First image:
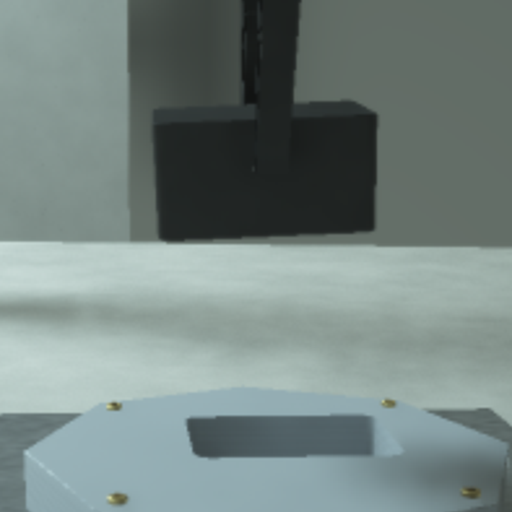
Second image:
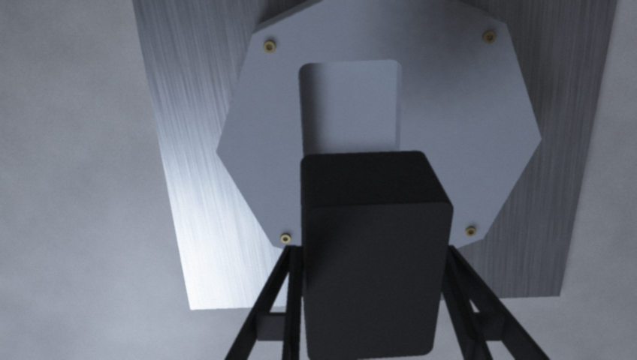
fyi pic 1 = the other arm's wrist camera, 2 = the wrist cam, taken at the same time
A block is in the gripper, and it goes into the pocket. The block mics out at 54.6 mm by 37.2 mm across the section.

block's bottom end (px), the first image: (261, 223)
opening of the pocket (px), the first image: (290, 435)
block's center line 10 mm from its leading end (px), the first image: (260, 184)
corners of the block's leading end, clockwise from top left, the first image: (158, 215), (351, 206), (375, 232), (159, 242)
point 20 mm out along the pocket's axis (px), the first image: (293, 365)
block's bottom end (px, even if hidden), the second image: (360, 229)
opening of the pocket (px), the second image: (351, 131)
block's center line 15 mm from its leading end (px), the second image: (367, 258)
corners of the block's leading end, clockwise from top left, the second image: (301, 154), (425, 150), (409, 291), (303, 297)
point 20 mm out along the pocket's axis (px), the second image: (353, 151)
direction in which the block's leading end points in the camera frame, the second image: [-0.08, -0.50, 0.86]
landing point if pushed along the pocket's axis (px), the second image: (350, 154)
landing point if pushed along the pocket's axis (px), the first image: (255, 435)
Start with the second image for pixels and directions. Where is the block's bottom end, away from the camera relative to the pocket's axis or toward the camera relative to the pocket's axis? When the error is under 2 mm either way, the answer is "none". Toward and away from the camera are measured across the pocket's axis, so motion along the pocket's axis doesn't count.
away
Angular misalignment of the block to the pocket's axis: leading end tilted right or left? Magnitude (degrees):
4° left
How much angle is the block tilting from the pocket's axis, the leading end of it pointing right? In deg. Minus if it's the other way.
-4
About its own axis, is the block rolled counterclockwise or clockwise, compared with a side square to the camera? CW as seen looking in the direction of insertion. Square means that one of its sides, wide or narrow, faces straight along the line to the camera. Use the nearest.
clockwise
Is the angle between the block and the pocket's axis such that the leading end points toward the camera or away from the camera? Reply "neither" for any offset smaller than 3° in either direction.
toward
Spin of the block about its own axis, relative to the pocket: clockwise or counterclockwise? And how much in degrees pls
3° clockwise
